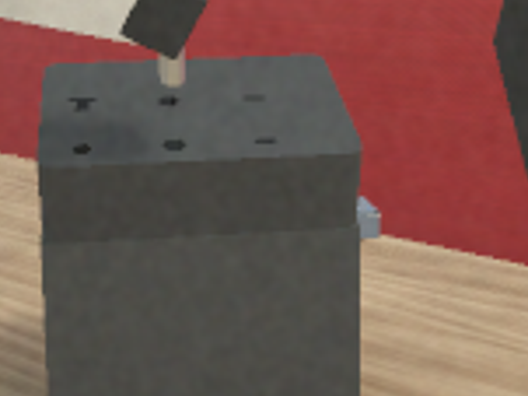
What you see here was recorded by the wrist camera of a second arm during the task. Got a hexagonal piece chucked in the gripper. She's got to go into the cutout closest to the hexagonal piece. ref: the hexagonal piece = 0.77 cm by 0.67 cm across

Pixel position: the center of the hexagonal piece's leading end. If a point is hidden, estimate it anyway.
(172, 81)
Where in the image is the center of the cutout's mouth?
(174, 145)
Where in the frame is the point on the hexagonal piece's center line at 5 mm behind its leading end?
(172, 65)
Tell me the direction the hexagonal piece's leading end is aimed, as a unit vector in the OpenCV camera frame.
[-0.01, 0.93, 0.36]
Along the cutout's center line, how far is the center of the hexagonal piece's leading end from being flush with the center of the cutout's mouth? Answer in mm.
24 mm
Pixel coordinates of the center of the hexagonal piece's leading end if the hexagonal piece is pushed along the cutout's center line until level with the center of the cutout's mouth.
(173, 148)
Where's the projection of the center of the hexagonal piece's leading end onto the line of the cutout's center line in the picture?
(174, 77)
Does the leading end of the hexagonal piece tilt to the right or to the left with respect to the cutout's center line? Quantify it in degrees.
Can't tell exactly from this view: somewhere between 24° left and 14° right. A closer look or another angle would help.
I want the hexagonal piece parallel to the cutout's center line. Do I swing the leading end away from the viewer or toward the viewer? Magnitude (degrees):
Unclear from this view: somewhere between 6° toward and 33° away. I'd look again from closer, or from another side.
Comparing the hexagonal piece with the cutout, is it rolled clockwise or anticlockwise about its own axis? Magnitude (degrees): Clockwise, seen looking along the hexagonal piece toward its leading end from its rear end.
Unclear from this view: probably between 45° clockwise and 19° anticlockwise. A closer look or another angle would help.
